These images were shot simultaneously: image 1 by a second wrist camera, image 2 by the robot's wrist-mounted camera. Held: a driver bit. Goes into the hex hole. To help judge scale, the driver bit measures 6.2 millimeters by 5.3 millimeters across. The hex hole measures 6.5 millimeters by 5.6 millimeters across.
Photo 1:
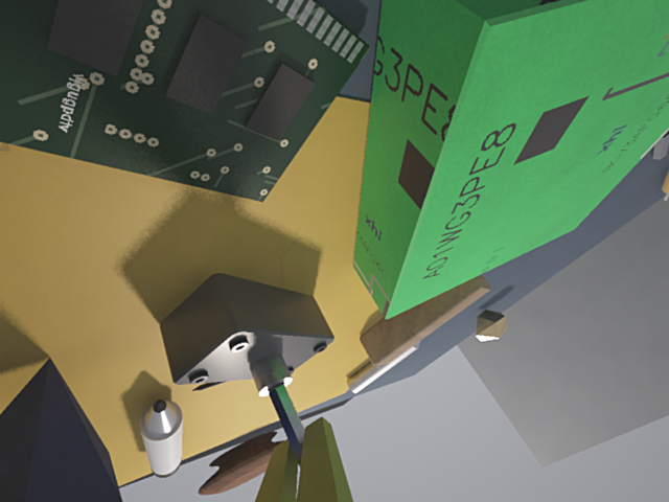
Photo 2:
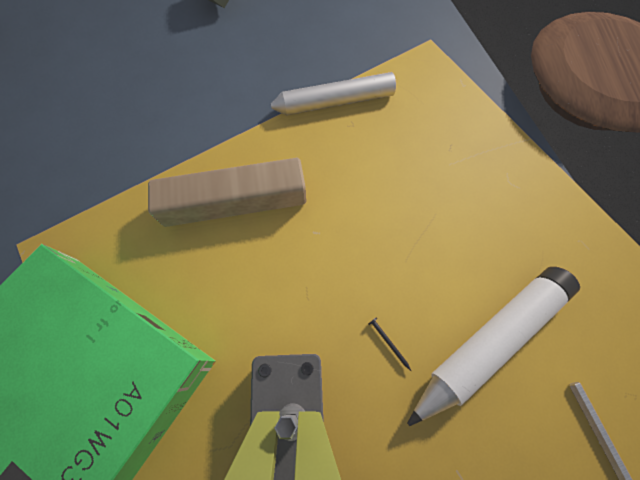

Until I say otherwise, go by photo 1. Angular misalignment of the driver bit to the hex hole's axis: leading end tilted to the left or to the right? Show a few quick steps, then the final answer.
Leading end at (276, 388)
10 mm back along its center line: (290, 419)
If it were straight, that would be at (288, 419)
The difference has a component of 1.4 px to the right
At about 3.51 px/mm, that's 1.4 / 3.51 = 0.4 mm
Its tail end leans asin(0.4 / 10) = 2° that way, so its leading end points to the left
So: left
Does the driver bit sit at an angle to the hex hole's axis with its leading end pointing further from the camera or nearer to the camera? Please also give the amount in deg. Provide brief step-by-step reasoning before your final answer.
Leading end at (276, 388)
10 mm back along its center line: (290, 419)
If it were straight, that would be at (288, 419)
The difference has a component of 0.6 px further from the camera
At about 0.62 px/mm, that's 0.6 / 0.62 = 1.0 mm
Its tail end leans asin(1.0 / 10) = 6° that way, so its leading end points nearer to the camera
So: 6 degrees nearer
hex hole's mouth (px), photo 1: (276, 386)
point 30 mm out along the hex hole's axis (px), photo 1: (316, 491)
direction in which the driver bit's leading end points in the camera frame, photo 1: [-0.47, -0.79, 0.39]
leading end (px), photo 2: (290, 423)
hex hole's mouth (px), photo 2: (290, 423)
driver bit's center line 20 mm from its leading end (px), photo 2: (287, 426)
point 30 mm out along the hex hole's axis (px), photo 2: (283, 440)
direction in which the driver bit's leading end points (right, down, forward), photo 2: [-0.02, 0.44, 0.90]
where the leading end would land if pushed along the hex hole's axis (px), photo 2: (290, 423)
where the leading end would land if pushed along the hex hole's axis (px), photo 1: (275, 386)
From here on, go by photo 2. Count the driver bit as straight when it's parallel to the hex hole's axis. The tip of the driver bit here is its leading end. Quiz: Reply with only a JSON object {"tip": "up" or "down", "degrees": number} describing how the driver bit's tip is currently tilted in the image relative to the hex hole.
{"tip": "down", "degrees": 6}
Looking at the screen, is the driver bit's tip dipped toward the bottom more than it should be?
Yes
